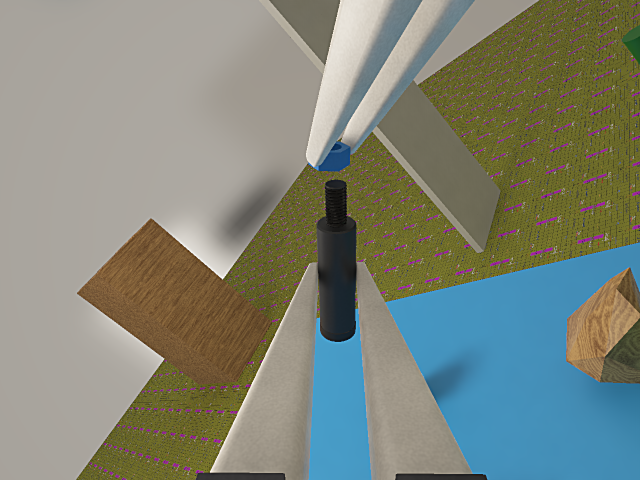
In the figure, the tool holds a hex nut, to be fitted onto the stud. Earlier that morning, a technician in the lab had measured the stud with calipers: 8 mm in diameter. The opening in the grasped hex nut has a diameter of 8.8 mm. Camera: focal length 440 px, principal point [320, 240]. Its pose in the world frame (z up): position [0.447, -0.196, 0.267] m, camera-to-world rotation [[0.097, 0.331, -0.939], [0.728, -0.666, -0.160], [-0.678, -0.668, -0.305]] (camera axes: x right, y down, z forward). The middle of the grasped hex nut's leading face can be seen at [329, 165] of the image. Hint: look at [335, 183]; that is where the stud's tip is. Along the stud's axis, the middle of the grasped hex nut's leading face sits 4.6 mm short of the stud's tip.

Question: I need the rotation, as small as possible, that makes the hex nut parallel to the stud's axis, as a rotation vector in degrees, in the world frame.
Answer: [2, 0, -1]

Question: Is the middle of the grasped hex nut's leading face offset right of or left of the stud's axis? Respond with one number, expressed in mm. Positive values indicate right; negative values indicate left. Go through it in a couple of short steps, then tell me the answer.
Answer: Leading end at [329, 165], stud at [335, 183]
Gap along the axis ≈ 4.6 mm
Pushed straight on, it lands at [329, 177]
Its miss has a component of 6.1 px left
Scale that way ≈ 2.8 px/mm
Offset = 6.1 / 2.8 = 2.2 mm
Final answer: -2.2

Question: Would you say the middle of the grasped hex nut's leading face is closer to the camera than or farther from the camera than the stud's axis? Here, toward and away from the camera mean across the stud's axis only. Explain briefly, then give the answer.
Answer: Leading end at [329, 165], stud at [335, 183]
Gap along the axis ≈ 4.6 mm
Pushed straight on, it lands at [329, 177]
Its miss has a component of 6.6 px farther from the camera
Scale that way ≈ 1.09 px/mm
Offset = 6.6 / 1.09 = 6.1 mm
Final answer: Farther

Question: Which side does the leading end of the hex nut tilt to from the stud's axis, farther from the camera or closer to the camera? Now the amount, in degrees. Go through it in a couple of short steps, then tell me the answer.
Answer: Leading end at [329, 165]
10 mm back along its center line: [329, 137]
If it were straight, that would be at [328, 137]
The difference has a component of 0.2 px farther from the camera
At about 0.88 px/mm, that's 0.2 / 0.88 = 0.2 mm
Its back end leans asin(0.2 / 10) = 1° that way, so its leading end points closer to the camera
Final answer: Closer, 1°

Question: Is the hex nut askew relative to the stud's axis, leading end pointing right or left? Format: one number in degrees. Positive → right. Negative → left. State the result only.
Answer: -2

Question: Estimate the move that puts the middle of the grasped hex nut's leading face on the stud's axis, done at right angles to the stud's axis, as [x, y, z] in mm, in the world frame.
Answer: [6.2, 0.3, -1.8]

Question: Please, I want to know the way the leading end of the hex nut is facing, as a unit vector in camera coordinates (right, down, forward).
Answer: [0.00, 0.87, 0.49]
